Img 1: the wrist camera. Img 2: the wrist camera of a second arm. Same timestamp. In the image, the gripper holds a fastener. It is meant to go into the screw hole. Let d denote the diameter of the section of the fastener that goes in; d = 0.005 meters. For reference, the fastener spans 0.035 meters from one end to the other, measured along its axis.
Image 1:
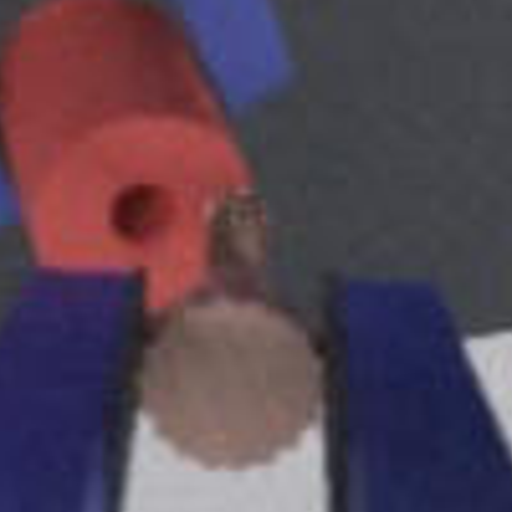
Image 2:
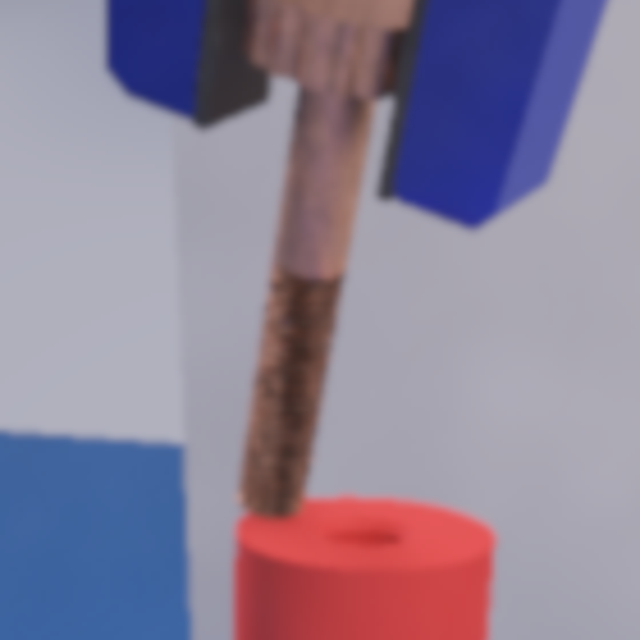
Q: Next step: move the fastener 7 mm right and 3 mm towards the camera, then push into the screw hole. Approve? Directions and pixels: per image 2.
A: No. Swing the fastener's tail end 8° left and 17° away from the camera, pivoting on its tip. Then make that move, and push it straight in.
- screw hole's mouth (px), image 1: (144, 217)
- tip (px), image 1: (238, 214)
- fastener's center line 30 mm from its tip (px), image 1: (232, 359)
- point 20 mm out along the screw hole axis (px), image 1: (198, 355)
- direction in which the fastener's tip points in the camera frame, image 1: [0.02, -0.36, 0.93]
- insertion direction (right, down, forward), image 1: [-0.23, -0.53, 0.82]
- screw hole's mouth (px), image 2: (365, 531)
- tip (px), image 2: (269, 503)
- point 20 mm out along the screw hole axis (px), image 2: (377, 229)
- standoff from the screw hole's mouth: 1 mm
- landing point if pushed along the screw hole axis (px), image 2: (269, 515)
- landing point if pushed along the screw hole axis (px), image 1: (235, 209)
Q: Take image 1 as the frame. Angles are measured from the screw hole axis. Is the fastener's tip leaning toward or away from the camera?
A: It's leaning away from the camera.
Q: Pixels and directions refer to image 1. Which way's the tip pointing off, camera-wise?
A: Away from the camera.
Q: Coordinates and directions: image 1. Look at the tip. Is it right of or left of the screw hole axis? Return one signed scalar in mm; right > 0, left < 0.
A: +7
